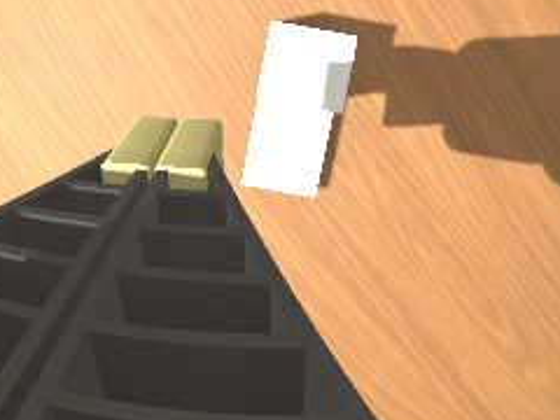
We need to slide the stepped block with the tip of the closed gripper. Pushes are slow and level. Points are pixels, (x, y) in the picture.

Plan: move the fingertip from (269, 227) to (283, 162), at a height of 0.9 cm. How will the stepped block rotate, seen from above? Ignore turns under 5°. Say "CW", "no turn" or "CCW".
no turn
